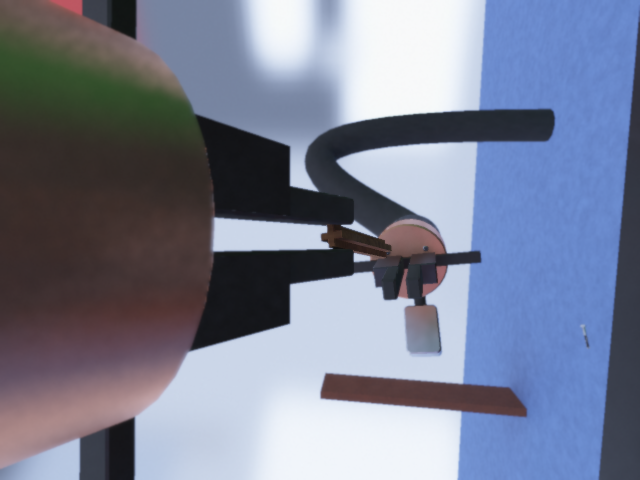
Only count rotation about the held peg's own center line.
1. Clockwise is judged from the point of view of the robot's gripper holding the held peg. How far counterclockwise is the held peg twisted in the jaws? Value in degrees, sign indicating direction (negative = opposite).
+9
